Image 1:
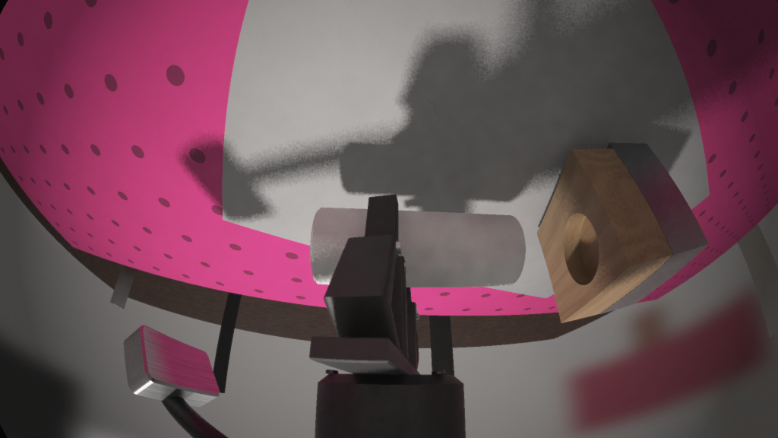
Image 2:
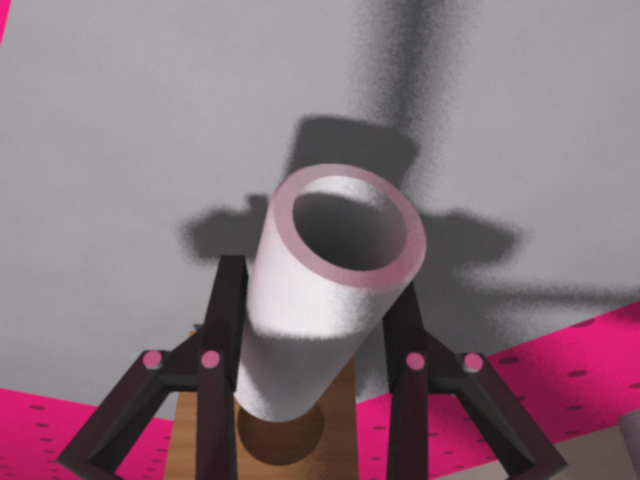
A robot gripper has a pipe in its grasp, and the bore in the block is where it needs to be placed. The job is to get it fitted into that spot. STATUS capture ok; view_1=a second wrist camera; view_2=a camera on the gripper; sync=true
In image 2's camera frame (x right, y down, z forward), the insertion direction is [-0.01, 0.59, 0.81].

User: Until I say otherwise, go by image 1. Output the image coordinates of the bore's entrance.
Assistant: (579, 249)

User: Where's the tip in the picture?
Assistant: (507, 250)

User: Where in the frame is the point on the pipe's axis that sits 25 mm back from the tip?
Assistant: (467, 250)

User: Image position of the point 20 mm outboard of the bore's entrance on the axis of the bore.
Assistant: (551, 253)

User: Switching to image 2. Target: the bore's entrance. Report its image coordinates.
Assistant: (281, 418)

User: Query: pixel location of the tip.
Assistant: (277, 372)

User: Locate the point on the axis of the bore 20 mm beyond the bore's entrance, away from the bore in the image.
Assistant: (278, 405)

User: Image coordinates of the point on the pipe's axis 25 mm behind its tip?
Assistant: (288, 349)

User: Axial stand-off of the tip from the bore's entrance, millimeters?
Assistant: 47 mm

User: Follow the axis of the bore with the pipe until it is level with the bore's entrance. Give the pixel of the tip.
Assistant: (282, 407)

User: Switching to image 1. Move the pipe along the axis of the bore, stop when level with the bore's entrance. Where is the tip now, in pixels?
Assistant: (576, 241)

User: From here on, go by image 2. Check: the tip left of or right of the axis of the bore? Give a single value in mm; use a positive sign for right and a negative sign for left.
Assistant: +2

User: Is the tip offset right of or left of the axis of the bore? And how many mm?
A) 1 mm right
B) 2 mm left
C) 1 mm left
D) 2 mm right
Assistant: D

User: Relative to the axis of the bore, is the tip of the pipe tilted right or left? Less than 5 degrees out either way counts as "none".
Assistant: Left

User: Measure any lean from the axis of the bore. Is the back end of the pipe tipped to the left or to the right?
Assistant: right

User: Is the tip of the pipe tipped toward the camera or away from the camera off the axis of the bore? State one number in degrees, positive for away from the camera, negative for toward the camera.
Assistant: +3

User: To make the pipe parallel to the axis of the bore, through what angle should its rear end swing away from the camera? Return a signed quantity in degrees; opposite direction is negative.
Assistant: +3

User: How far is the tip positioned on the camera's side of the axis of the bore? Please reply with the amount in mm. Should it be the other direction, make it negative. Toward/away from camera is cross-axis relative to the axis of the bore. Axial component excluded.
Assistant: -5

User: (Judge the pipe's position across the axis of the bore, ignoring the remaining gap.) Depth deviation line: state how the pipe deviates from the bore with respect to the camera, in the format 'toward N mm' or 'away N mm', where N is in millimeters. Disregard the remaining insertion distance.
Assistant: away 5 mm

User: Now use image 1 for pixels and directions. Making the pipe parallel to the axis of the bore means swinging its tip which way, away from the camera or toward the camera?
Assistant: Toward

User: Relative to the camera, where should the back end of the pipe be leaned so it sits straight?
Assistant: Away from the camera

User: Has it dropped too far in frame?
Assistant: No

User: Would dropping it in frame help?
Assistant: Yes
